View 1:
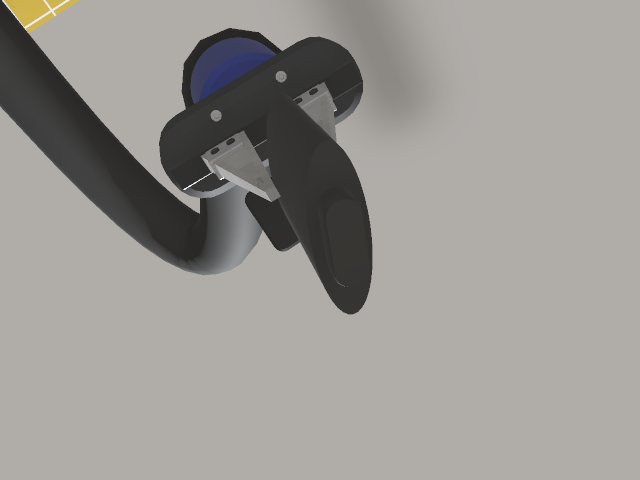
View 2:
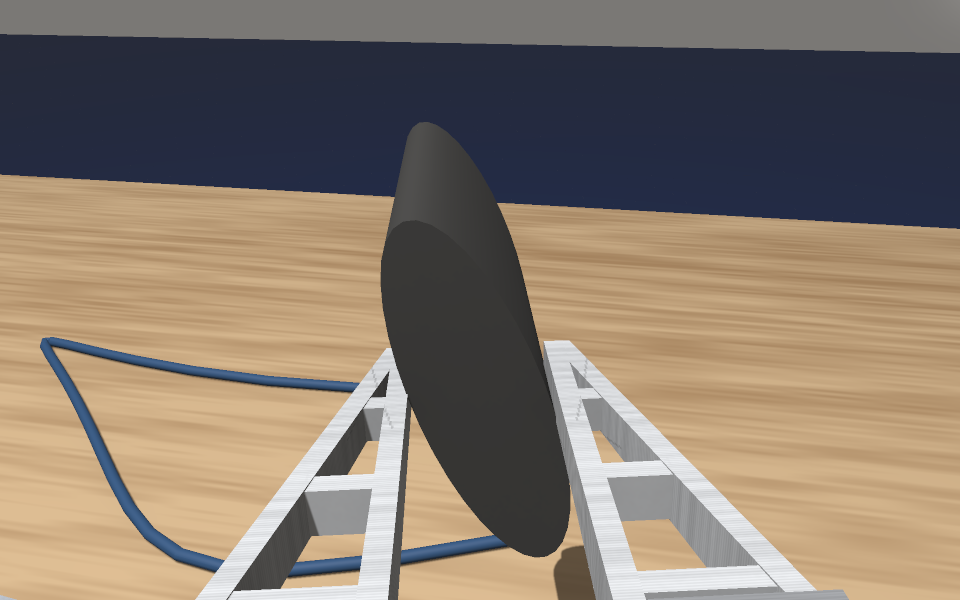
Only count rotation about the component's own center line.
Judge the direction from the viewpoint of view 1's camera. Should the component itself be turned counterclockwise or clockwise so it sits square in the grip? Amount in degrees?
19° counterclockwise
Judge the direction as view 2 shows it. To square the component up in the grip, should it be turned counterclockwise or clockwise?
clockwise
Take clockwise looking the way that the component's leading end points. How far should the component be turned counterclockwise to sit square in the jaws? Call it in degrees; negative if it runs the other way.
-19
